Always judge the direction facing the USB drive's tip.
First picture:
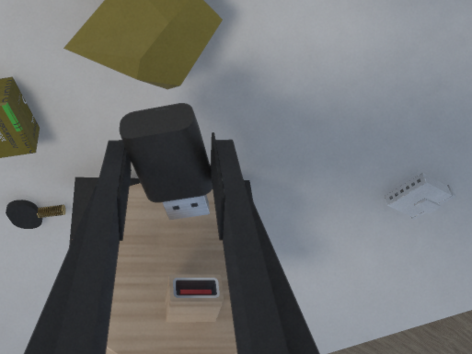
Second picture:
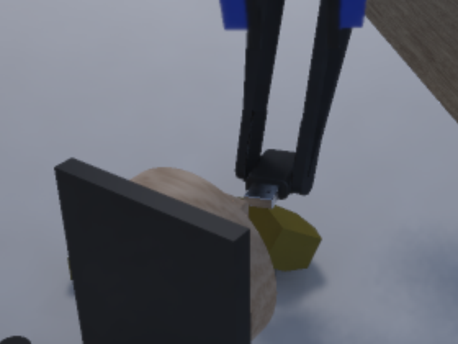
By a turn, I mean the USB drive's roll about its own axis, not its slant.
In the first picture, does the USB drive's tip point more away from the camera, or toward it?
Away
